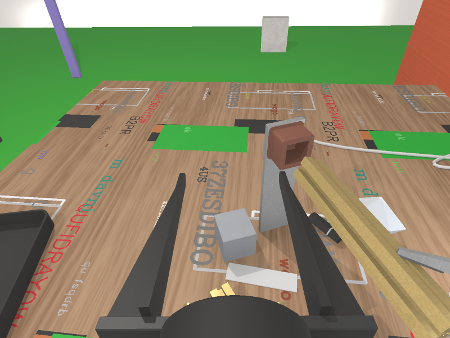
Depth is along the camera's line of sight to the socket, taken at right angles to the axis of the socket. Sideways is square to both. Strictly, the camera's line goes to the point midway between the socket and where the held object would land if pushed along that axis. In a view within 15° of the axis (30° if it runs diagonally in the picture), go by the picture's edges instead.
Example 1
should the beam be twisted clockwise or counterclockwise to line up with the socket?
counterclockwise

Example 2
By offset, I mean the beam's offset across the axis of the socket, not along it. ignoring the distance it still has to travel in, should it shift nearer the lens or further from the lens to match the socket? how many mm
nearer the lens, 3 mm

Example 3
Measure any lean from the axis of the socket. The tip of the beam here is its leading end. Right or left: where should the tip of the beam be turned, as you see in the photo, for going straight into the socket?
left

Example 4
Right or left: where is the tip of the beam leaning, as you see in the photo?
right

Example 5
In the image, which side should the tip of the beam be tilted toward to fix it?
Left
